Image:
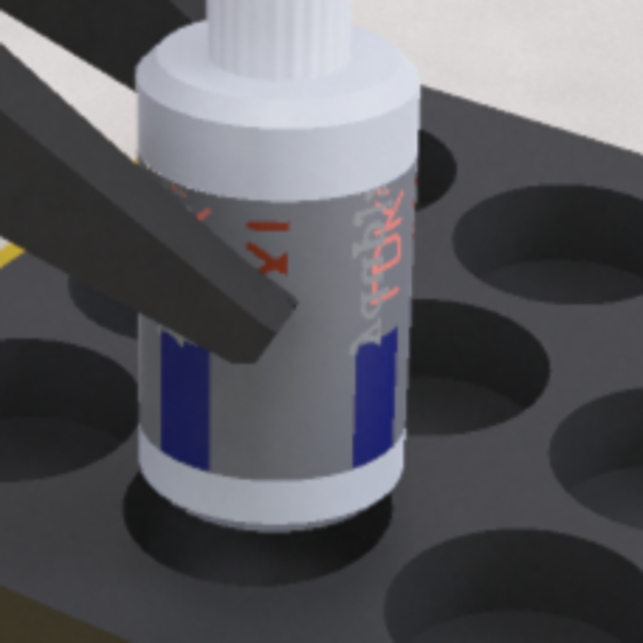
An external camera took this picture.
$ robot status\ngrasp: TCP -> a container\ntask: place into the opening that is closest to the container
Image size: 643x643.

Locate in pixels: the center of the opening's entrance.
(257, 505)
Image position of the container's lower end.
(271, 476)
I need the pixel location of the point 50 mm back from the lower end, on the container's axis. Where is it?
(279, 20)
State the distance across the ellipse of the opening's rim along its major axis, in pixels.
270 px
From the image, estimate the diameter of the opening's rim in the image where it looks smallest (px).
157 px
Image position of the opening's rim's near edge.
(258, 586)
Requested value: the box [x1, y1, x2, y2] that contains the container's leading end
[159, 424, 382, 531]
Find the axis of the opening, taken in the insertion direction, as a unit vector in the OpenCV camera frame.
[-0.01, 0.78, 0.63]
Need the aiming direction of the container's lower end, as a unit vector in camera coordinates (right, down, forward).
[-0.03, 0.84, 0.54]
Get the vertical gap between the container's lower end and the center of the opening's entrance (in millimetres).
4 mm
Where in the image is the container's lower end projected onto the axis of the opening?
(257, 473)
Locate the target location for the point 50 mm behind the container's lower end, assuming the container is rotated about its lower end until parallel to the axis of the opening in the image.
(266, 43)
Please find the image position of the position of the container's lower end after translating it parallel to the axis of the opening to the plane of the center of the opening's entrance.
(271, 507)
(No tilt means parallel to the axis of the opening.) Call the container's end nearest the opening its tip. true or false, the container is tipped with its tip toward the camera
true
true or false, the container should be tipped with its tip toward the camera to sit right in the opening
false
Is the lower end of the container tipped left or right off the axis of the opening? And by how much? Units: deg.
left, 1 deg
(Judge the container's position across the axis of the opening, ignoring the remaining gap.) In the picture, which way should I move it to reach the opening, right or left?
left
